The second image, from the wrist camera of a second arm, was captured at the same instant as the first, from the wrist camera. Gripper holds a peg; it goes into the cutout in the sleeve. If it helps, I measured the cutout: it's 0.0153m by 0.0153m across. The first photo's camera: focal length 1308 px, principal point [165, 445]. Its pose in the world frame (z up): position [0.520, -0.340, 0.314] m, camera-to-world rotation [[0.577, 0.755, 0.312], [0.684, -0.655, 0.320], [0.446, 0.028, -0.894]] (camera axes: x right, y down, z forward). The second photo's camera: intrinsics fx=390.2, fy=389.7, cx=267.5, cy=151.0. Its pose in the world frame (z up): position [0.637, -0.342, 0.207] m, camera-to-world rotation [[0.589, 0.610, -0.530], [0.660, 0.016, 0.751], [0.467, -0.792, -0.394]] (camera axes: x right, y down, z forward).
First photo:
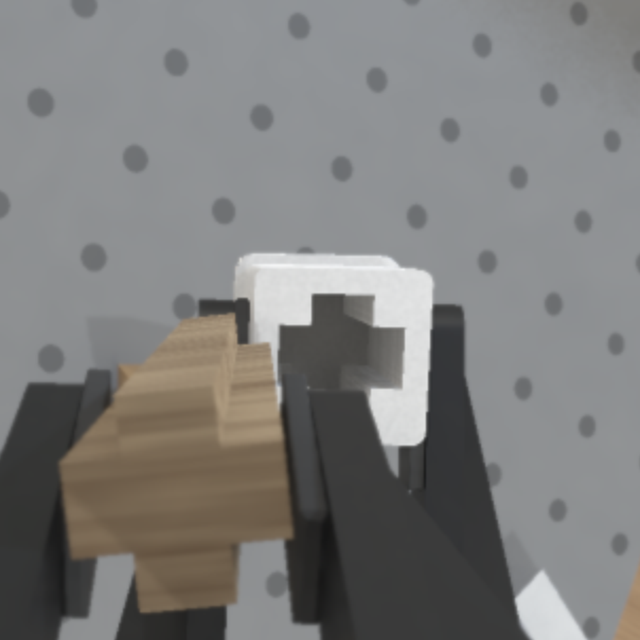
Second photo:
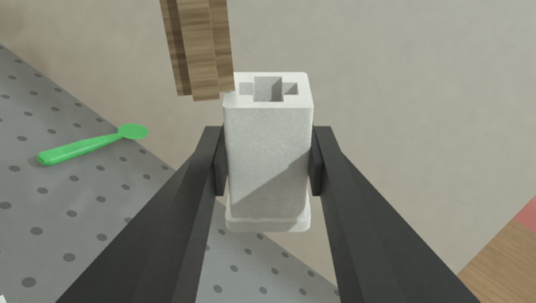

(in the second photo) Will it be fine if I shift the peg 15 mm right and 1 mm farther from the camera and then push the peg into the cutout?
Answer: Not yet. Swing the peg's back end 2° right, pivoting on its tip. Turn it 8° clockwise, as seen from its back end. Then make that move, and push it straight in.
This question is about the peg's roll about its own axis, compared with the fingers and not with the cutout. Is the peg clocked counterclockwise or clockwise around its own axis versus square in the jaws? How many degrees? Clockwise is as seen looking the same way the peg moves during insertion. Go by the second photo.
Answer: Counterclockwise, 8°
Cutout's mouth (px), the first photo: [340, 357]
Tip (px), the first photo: [215, 373]
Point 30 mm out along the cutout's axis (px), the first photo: [373, 381]
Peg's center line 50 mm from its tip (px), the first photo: [196, 433]
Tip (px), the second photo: [206, 88]
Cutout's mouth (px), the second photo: [268, 88]
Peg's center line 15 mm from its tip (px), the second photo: [197, 27]
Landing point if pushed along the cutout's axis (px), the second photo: [207, 92]
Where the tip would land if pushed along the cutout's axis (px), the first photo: [215, 372]
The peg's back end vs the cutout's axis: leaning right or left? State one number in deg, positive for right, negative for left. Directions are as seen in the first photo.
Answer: -2
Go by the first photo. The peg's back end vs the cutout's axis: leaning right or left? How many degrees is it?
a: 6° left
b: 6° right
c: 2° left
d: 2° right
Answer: c
